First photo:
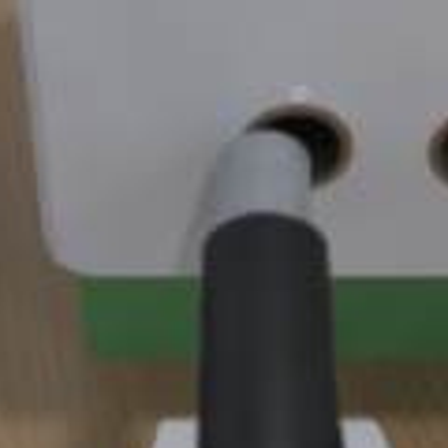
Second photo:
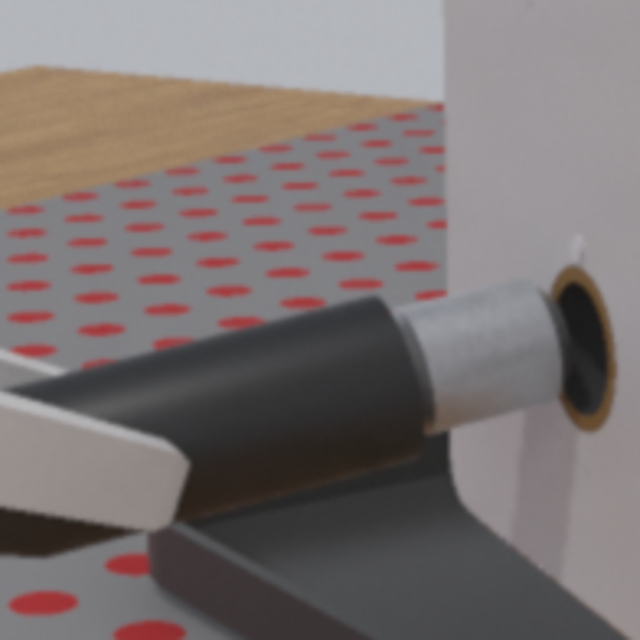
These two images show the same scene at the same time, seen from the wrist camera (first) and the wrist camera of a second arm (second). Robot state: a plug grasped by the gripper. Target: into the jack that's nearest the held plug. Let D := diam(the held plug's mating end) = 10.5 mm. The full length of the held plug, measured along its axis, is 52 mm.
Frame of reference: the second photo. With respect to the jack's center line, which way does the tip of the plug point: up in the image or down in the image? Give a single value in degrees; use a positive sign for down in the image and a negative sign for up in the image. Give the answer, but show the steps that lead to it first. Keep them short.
Tip at (552, 334)
30 mm back along its center line: (204, 426)
If it were straight, that would be at (199, 372)
The difference has a component of 54.4 px down in the image
At about 12.68 px/mm, that's 54.4 / 12.68 = 4.3 mm
Its tail end leans asin(4.3 / 30) = 8° that way, so its tip points up in the image
Answer: -8

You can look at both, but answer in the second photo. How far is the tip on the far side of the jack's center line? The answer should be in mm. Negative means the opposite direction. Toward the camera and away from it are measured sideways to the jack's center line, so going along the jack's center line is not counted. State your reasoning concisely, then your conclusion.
The second photo: tip at (552, 334), jack at (580, 349)
The first photo: tip at (263, 151), jack at (295, 149)
Let g be the gap along the axis, d the offset away from the second photo's camera, and s the offset downward in the second photo
s ≈ -1.4 mm
In the second photo it looks 2.1 mm out along the axis: 0.92 g + 0.39 d = 2.1
In the first photo it looks -3.8 mm across the axis (right is positive): -0.98 d + 0.18 s = -3.8
Solving: g = 0.7 mm, d = 3.6 mm
Answer: 3.6

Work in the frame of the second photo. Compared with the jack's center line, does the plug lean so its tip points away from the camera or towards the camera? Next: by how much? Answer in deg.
towards, 3°

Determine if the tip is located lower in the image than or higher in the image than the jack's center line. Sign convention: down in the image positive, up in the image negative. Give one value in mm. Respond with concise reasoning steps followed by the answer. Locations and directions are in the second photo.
Tip at (552, 334), jack at (580, 349)
Gap along the axis ≈ 0.7 mm
Pushed straight in, it lands at (561, 334)
Its miss has a component of 16.9 px up in the image
Scale that way ≈ 12.38 px/mm
Offset = 16.9 / 12.38 = 1.4 mm
Answer: -1.4
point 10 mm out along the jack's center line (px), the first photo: (300, 209)
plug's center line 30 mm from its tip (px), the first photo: (267, 387)
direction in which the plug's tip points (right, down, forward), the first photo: [0.01, -0.68, 0.73]
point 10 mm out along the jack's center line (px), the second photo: (463, 361)
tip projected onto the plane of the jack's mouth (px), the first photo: (263, 147)
